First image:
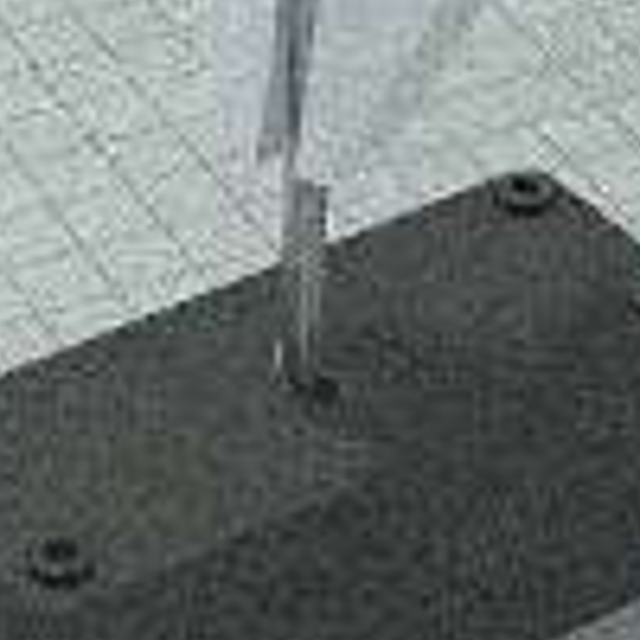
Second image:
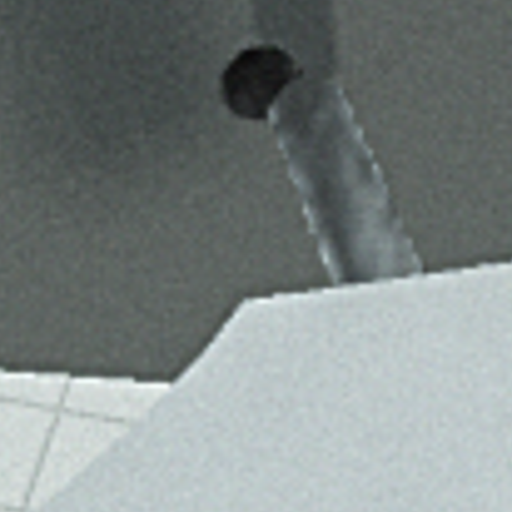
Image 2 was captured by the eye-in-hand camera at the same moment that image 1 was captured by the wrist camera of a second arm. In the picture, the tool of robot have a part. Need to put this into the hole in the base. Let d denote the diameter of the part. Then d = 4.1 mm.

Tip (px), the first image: (299,376)
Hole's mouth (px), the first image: (317,386)
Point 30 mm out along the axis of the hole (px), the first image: (316,129)
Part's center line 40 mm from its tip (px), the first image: (312,32)
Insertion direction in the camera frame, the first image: [0.01, 0.86, 0.51]
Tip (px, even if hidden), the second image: (308,107)
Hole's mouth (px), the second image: (261,84)
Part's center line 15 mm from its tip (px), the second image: (364,245)
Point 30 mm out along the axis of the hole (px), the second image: (378,416)
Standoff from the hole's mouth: 2.1 mm
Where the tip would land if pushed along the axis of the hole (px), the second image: (300,88)
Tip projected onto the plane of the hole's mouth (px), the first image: (300,394)
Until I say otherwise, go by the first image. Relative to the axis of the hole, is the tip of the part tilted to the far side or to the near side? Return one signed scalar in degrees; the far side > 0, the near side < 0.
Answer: 2
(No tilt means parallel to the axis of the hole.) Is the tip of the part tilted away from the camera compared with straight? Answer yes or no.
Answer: yes
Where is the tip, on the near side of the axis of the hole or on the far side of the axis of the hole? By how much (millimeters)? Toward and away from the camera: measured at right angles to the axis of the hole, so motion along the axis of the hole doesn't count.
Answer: Near side, 1.3 mm
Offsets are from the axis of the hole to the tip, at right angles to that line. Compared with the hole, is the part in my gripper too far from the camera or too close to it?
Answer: It's too close to the camera.
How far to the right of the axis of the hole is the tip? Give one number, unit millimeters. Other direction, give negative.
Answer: -1.8
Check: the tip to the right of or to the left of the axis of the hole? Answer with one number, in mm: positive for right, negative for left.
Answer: -1.8
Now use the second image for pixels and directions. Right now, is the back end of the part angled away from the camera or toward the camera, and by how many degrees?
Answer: Toward the camera, 3 degrees
